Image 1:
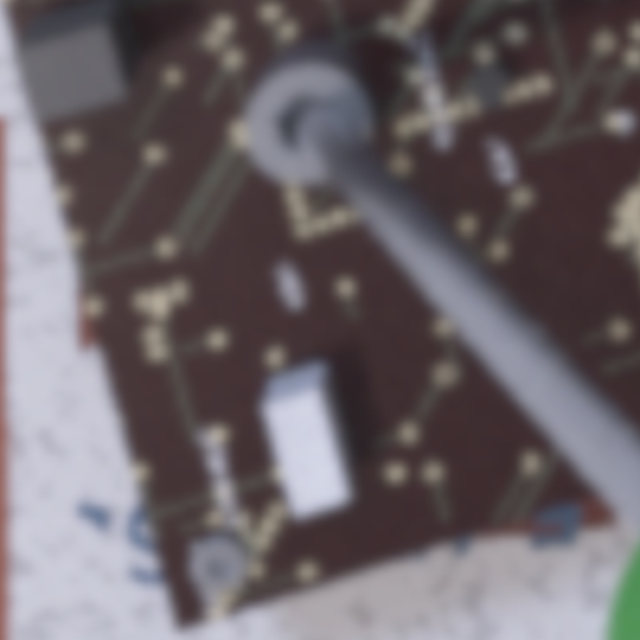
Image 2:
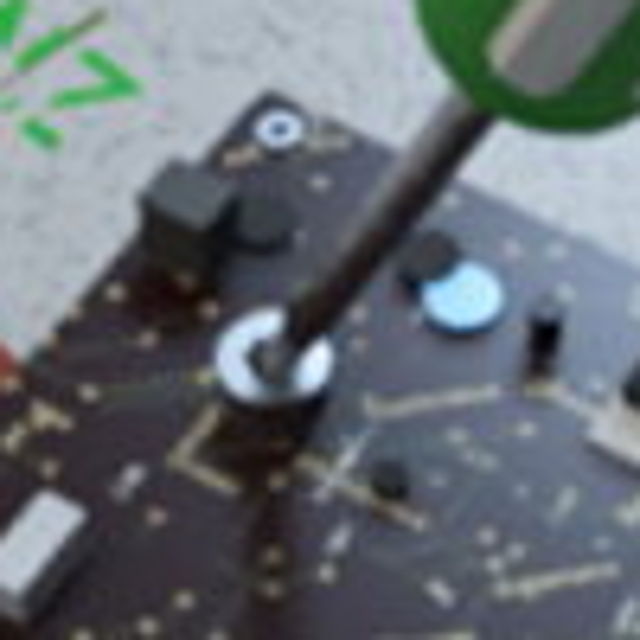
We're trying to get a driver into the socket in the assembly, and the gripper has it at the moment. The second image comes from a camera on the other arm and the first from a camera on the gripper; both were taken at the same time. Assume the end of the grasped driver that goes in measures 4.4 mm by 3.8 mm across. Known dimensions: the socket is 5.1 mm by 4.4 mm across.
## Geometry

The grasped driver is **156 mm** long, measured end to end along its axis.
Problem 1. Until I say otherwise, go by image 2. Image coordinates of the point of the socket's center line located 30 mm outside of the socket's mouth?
(267, 145)
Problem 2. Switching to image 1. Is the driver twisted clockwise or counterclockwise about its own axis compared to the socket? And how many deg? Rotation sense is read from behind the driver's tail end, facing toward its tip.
Can't tell exactly from this view: somewhere between 15° clockwise and 15° counterclockwise. A closer look or another angle would help.
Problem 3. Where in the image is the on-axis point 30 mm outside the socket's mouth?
(268, 265)
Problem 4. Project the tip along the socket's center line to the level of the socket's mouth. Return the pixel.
(320, 124)
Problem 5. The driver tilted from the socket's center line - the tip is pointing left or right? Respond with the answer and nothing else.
left
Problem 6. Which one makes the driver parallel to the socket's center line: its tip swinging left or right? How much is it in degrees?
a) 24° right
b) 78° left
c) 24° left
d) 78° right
a
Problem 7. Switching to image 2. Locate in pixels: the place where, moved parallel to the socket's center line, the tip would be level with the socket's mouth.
(279, 365)
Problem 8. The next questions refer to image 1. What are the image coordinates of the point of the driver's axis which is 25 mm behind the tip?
(422, 243)
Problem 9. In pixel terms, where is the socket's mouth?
(308, 124)
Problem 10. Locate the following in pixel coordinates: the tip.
(319, 128)
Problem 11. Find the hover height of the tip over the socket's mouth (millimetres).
0.9 mm
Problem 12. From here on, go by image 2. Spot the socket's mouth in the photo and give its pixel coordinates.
(272, 358)
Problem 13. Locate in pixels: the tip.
(279, 359)
